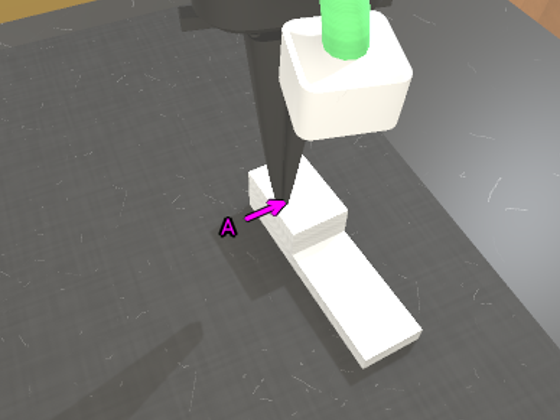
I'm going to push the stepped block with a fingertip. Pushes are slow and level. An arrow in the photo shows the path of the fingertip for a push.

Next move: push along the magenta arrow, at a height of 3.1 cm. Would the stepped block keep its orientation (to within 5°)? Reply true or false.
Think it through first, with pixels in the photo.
The push goes from (247, 218) to (282, 203).
In the photo, it goes mostly right.
The center of mass is at (313, 234). Projected to the push's height, it's at (315, 218).
The push's line passes above the center of mass.
Pushing right, above the center of mass, turns it clockwise.
Answer: false
